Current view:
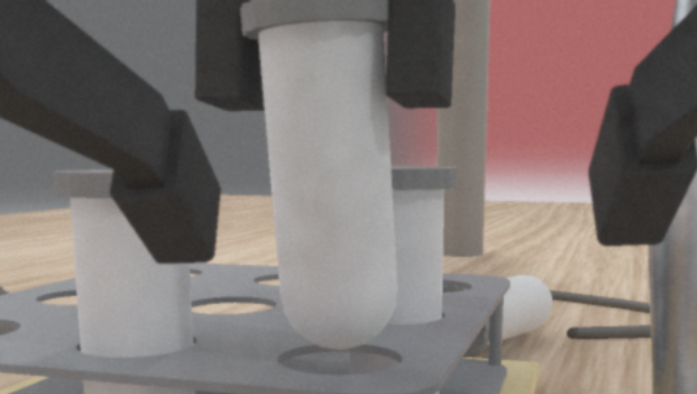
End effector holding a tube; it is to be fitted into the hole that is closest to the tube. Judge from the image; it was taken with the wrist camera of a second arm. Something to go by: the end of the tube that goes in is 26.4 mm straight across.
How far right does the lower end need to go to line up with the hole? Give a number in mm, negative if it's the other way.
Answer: -1
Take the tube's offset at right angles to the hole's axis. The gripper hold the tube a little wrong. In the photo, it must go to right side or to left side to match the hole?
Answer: Left side
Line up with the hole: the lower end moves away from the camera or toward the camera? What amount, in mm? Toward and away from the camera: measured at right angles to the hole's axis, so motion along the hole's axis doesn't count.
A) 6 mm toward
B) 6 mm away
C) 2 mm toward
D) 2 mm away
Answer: C
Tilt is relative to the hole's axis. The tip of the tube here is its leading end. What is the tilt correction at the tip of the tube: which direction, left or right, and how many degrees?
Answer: Left, 4°
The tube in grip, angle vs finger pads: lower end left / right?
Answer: Right
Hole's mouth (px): (339, 357)
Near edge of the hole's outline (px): (339, 374)
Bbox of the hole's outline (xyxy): [277, 343, 402, 374]
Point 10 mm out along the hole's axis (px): (339, 314)
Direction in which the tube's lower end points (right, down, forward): [0.06, 0.98, 0.20]
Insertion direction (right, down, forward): [0.00, 0.98, 0.20]
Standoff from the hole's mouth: 2 mm
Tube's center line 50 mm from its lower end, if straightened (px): (341, 122)
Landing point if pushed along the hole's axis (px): (342, 355)
